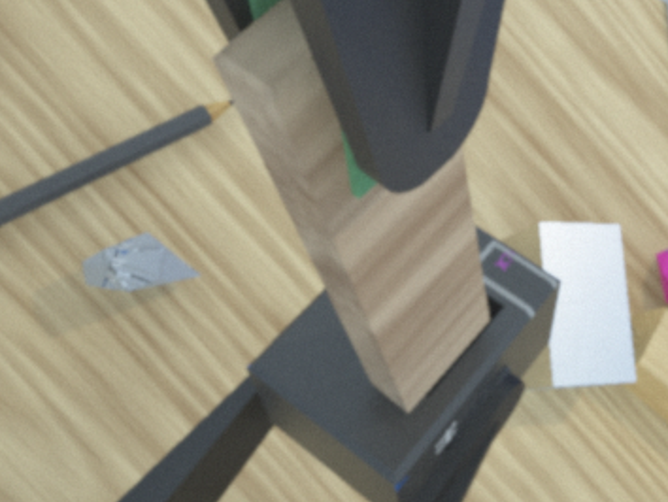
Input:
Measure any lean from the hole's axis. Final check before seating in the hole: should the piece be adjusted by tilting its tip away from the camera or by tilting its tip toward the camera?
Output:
It should be adjusted by tilting its tip 2.6° toward the camera.

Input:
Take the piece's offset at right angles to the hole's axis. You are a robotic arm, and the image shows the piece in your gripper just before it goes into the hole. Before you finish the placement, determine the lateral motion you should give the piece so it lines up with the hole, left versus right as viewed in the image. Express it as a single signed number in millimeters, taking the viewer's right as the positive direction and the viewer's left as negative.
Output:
+3 mm

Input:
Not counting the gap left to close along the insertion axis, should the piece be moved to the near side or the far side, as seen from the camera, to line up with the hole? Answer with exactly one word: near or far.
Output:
far

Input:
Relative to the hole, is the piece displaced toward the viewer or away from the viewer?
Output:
Toward the viewer

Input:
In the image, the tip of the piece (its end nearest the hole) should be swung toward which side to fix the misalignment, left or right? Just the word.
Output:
left

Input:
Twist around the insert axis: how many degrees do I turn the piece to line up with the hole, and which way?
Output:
2.8°, counterclockwise
